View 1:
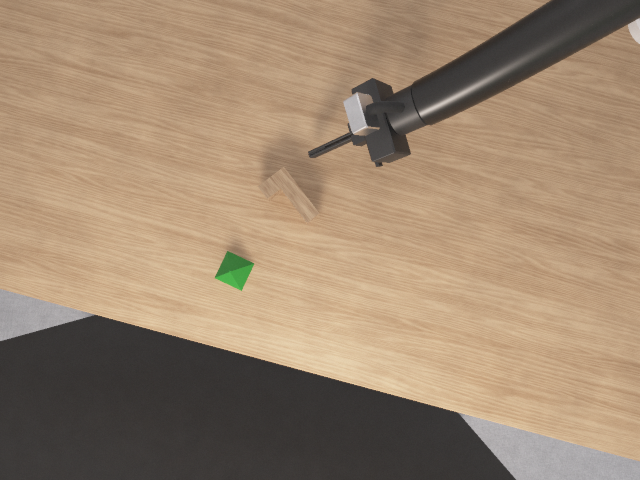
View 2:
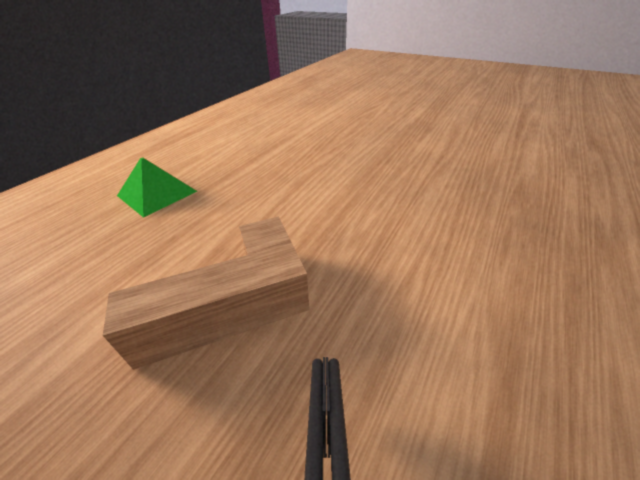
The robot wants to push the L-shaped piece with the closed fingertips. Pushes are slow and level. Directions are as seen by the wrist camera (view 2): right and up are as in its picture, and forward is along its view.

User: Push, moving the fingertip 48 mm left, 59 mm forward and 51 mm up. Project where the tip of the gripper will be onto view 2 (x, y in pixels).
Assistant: (243, 246)

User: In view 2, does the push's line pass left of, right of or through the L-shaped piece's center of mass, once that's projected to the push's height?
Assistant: Right of it

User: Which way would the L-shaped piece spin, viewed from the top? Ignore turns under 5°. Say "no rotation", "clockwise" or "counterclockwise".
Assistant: counterclockwise

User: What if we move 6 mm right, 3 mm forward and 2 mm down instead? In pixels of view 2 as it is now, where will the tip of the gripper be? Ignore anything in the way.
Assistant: (339, 376)

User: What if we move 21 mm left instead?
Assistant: (274, 375)

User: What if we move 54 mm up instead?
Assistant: (325, 242)

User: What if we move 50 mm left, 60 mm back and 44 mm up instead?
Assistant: (93, 288)
